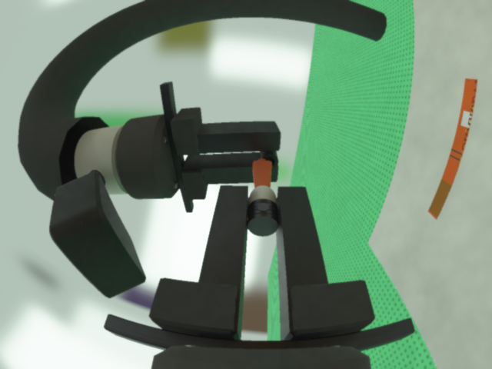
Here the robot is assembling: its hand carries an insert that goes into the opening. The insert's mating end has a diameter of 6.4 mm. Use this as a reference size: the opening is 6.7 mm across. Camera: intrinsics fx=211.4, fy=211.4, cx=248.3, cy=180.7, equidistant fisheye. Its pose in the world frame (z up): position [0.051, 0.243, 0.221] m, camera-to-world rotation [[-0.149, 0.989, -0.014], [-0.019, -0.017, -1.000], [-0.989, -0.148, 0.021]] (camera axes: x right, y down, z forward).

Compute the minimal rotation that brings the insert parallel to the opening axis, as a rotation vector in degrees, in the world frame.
[-2, 1, 0]
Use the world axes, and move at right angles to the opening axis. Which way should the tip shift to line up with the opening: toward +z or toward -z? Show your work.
Move to the right ≈ 4.7 mm, along [-0.26, 0.07, -0.96]
Move away from the viewer ≈ 0.3 mm, along [0.77, -0.59, -0.25]
z: 4.7 × -0.96 + 0.3 × -0.25 = -4.6 mm
=> -z
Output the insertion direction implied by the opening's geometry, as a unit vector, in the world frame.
[-0.59, -0.80, 0.10]
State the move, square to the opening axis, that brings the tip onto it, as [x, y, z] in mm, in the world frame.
[-1.0, 0.2, -4.6]
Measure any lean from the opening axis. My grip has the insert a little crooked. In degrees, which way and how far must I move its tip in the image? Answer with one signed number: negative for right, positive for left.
2°
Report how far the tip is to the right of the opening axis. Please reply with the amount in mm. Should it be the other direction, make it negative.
-4.7
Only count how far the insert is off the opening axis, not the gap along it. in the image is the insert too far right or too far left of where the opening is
too far left
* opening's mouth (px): (269, 162)
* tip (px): (262, 162)
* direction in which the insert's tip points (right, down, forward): [0.04, -0.58, 0.81]
